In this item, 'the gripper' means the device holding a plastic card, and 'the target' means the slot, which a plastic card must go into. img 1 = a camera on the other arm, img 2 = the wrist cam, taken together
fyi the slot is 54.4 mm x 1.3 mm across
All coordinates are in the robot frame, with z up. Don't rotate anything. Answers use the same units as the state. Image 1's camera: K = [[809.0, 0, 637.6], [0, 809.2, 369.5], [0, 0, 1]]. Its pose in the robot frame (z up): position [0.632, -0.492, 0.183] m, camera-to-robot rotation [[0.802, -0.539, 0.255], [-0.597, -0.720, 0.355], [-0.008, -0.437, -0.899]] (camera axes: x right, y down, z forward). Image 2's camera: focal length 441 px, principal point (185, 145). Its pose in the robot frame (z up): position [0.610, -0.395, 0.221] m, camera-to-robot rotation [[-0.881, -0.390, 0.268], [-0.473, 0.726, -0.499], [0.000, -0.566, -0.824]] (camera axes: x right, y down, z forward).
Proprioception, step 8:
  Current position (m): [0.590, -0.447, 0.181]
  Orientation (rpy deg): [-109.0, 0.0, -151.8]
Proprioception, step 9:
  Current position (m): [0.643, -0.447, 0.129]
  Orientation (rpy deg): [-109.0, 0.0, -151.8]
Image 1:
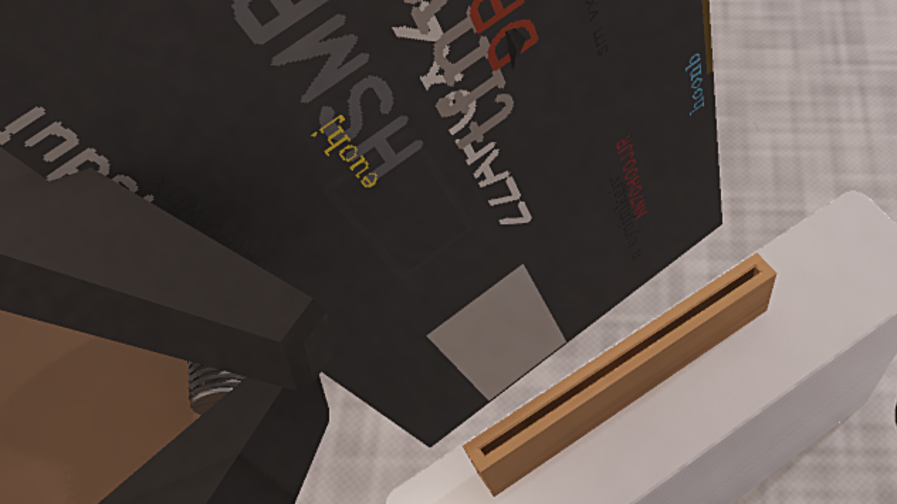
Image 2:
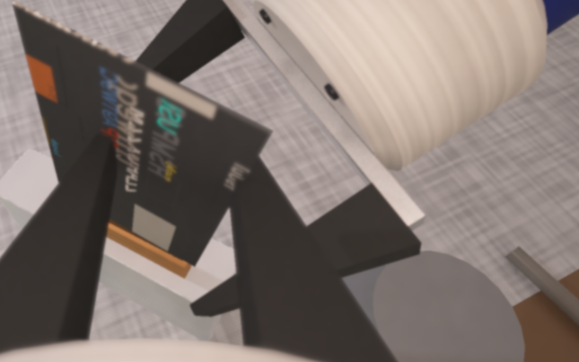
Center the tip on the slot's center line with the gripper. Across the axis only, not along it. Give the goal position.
[0.650, -0.450, 0.129]

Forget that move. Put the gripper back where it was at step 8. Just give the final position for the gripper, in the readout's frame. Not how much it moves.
[0.590, -0.447, 0.181]

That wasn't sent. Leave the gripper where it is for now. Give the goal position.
[0.643, -0.447, 0.129]
